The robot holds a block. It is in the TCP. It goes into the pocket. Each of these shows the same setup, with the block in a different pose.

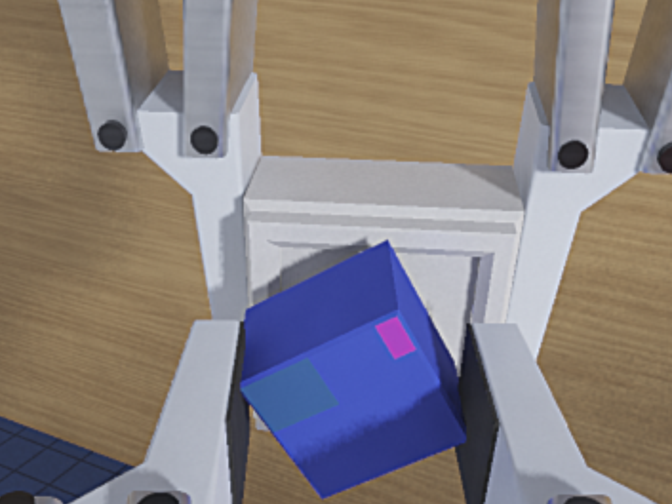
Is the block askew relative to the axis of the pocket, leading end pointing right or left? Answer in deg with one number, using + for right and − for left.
-5
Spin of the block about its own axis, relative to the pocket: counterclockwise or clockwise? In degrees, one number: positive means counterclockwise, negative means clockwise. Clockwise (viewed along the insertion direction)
30
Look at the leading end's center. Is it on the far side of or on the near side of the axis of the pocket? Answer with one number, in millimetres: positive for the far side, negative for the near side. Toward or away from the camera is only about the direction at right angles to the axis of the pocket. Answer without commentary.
-4
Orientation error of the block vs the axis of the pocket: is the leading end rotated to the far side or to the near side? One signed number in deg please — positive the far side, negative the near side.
-1
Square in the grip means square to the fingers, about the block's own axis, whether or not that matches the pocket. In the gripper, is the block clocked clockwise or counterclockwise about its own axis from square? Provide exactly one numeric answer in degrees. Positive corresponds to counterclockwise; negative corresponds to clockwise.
30

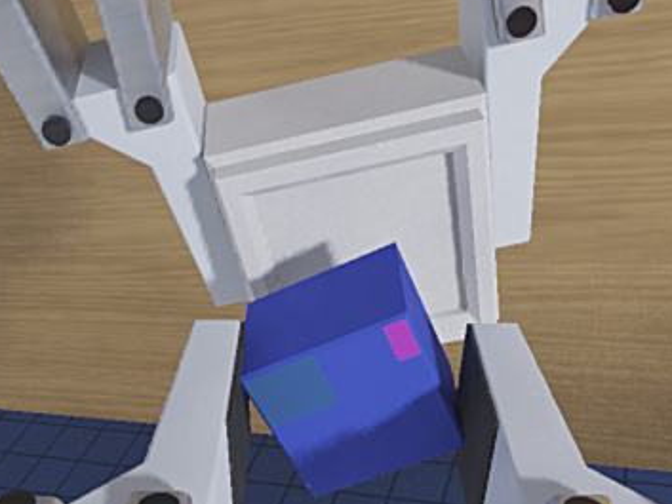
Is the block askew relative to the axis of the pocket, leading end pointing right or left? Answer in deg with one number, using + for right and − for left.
3
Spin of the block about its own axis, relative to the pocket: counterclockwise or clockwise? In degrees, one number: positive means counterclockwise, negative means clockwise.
13
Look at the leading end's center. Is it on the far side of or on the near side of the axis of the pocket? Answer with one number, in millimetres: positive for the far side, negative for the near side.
5
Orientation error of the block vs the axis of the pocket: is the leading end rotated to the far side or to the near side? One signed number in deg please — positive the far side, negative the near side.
7
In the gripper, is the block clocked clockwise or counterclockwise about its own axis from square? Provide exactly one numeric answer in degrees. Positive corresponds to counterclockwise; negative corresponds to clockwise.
26

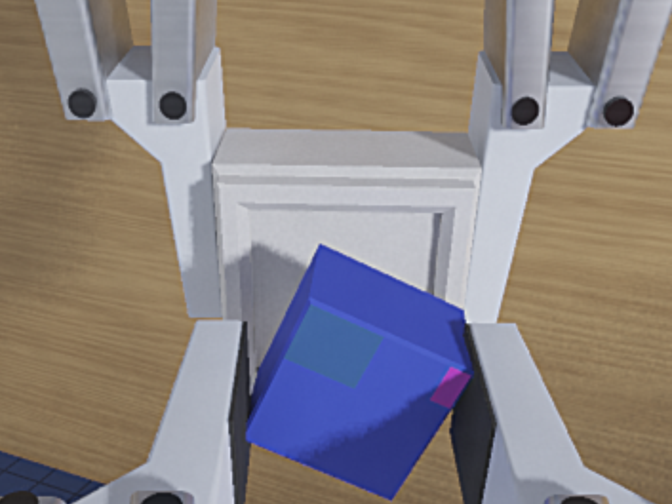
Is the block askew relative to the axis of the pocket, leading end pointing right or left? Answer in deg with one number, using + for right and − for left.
2
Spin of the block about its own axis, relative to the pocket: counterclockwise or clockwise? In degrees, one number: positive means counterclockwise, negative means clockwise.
-24
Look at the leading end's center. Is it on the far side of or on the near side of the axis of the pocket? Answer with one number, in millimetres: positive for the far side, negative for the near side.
0
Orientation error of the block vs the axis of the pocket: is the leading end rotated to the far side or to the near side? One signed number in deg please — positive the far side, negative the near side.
4
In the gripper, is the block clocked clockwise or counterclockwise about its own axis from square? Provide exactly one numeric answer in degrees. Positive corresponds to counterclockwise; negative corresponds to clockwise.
-24

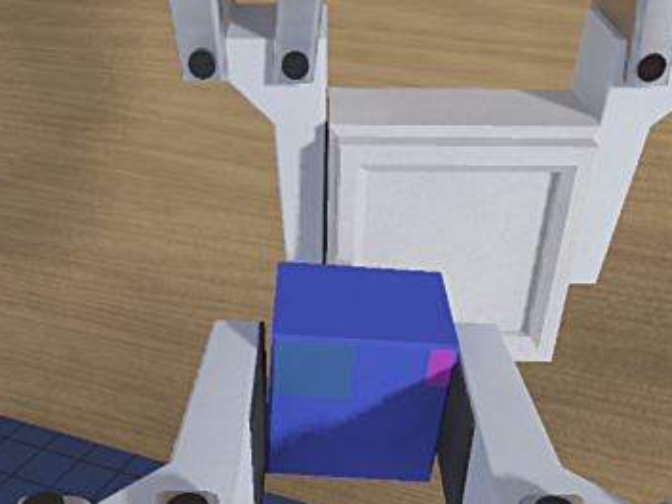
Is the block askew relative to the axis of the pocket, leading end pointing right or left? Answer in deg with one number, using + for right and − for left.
0
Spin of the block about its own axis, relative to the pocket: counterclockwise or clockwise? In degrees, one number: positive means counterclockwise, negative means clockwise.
-4
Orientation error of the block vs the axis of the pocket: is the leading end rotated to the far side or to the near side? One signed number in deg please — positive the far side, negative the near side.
0
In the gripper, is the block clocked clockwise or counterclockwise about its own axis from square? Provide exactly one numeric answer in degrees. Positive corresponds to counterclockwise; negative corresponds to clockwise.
-4

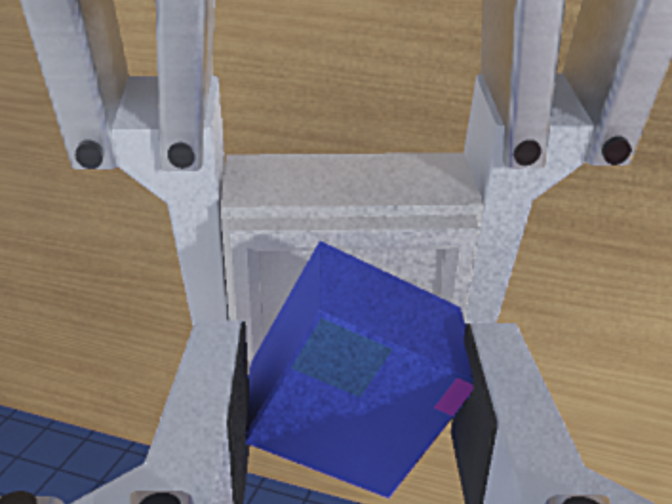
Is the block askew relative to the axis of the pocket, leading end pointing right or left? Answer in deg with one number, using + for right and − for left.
2
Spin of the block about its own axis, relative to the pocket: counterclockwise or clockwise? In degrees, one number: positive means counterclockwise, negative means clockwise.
-27
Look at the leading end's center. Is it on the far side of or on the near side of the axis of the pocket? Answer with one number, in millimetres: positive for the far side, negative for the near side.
-10
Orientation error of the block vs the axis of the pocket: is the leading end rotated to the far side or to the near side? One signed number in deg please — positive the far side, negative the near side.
5
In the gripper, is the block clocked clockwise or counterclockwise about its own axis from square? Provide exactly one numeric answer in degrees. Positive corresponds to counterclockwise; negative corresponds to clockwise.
-27

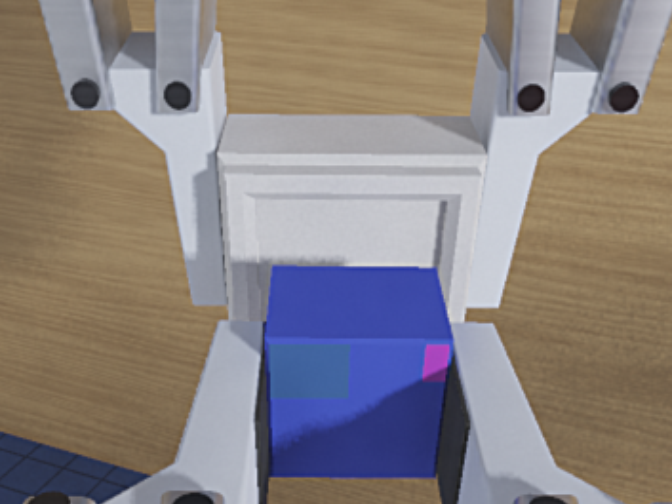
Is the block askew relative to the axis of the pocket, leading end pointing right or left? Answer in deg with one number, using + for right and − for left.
0
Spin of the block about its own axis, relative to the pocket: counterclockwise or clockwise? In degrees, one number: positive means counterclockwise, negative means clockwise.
0
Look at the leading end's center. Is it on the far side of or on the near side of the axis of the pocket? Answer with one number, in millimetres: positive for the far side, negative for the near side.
0
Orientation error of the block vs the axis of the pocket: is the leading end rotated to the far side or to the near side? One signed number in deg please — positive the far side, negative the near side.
0
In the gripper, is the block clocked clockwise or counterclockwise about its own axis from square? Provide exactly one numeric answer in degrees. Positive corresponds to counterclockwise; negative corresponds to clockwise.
0

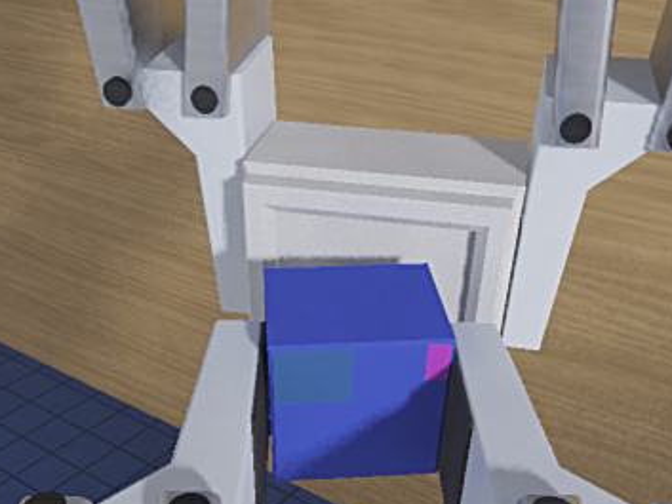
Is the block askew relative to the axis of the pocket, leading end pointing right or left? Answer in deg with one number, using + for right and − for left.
-17
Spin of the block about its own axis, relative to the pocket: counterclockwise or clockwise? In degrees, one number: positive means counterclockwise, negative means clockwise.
0
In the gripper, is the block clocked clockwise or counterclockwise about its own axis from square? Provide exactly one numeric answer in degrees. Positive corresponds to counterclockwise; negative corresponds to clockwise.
0

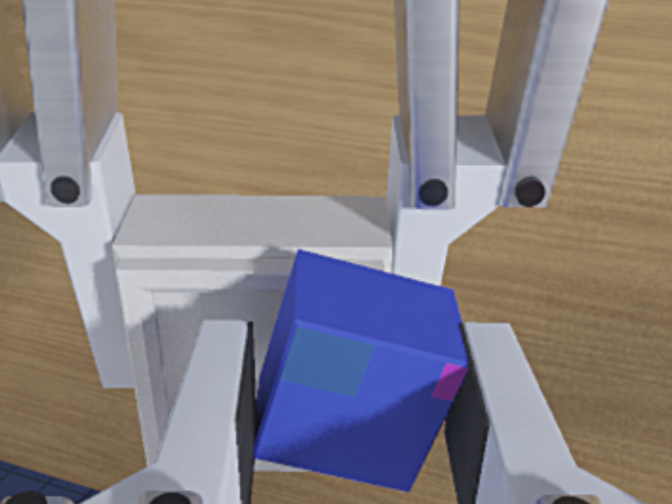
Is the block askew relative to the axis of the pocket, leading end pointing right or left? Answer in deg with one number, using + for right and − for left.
0
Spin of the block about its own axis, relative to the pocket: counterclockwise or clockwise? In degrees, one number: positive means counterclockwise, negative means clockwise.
-16
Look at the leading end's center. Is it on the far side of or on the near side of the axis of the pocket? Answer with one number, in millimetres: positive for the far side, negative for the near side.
-11
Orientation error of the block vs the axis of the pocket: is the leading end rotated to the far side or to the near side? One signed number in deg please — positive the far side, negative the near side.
0
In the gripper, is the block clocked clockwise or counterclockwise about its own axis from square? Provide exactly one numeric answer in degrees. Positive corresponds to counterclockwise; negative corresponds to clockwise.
-16
